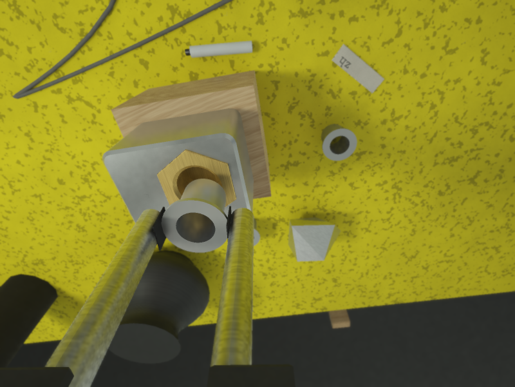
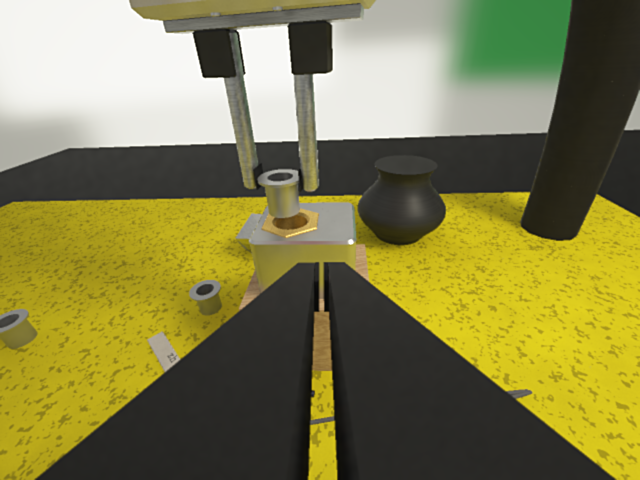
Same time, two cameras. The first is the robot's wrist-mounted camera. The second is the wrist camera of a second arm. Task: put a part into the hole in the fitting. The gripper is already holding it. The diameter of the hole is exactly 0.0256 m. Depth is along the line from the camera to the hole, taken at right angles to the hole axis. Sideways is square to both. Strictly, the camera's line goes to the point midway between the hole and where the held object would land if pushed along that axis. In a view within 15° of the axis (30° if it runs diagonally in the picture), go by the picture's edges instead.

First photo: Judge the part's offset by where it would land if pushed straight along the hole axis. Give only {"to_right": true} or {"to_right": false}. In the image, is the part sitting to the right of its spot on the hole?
{"to_right": true}
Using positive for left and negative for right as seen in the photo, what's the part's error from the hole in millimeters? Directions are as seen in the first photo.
-6 mm
